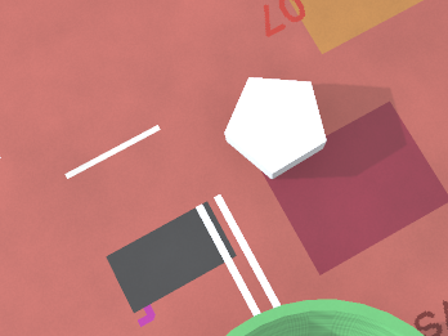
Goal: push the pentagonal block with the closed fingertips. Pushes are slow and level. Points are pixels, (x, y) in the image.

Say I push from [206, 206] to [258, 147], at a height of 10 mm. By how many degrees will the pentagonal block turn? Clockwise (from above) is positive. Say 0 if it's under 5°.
0
